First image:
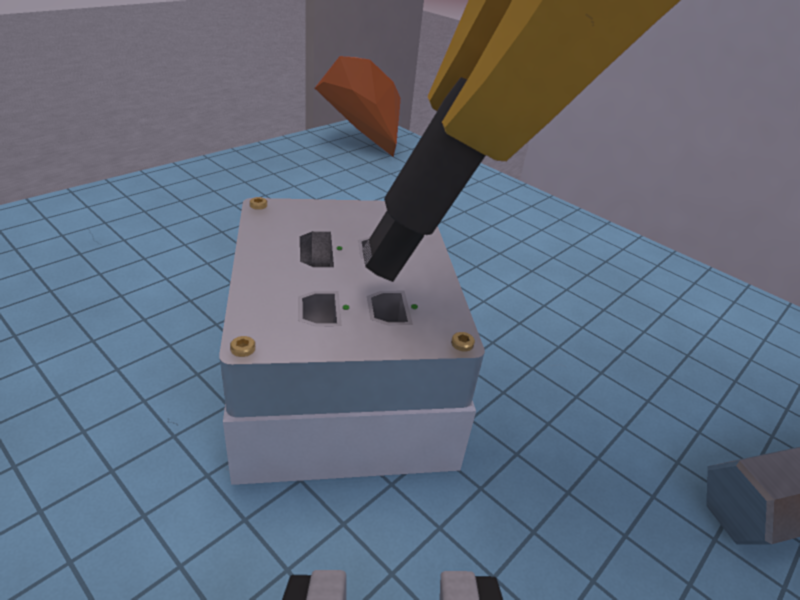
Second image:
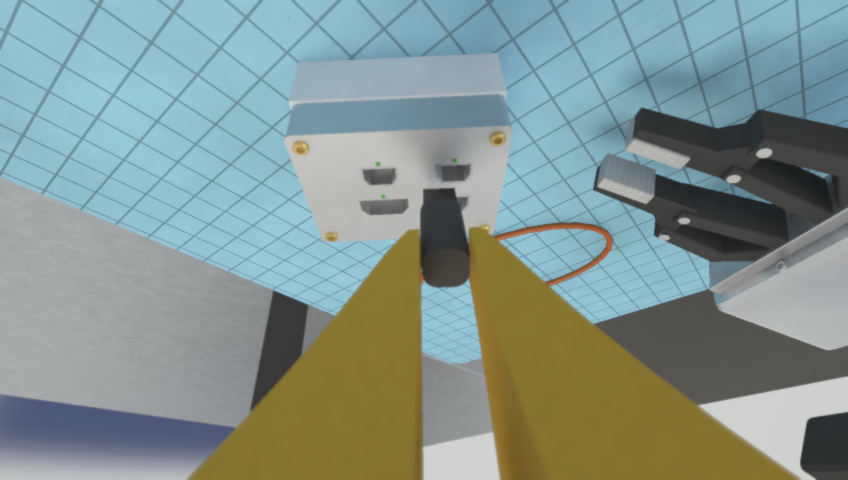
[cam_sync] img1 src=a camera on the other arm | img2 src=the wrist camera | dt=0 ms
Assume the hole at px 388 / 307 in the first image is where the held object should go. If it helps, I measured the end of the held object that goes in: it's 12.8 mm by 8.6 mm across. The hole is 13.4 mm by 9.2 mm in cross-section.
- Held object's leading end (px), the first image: [376, 264]
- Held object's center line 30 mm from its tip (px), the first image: [434, 175]
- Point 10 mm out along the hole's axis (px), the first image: [391, 278]
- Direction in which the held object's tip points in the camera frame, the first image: [-0.51, 0.73, 0.46]
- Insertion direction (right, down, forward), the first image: [-0.10, 0.79, 0.60]
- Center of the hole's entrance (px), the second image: [453, 173]
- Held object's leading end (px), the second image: [438, 197]
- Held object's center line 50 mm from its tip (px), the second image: [445, 263]
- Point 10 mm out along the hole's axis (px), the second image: [455, 191]
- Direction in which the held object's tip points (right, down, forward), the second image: [-0.01, -0.48, 0.88]
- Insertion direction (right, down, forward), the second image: [-0.04, -0.81, 0.58]
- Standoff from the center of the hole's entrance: 10.1 mm
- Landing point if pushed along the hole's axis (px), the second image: [437, 179]
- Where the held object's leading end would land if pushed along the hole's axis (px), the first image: [374, 293]
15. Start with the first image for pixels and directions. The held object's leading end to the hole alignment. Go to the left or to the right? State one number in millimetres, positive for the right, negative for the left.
4.5
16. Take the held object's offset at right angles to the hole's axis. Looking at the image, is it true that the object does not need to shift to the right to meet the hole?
No
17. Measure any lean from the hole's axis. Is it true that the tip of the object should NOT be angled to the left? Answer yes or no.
yes
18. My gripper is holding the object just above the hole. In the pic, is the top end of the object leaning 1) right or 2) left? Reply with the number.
1
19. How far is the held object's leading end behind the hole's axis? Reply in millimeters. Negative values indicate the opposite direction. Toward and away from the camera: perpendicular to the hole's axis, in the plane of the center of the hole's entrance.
6.1
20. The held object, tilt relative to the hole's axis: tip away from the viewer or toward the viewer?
Toward
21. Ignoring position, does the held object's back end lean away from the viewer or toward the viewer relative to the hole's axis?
Away
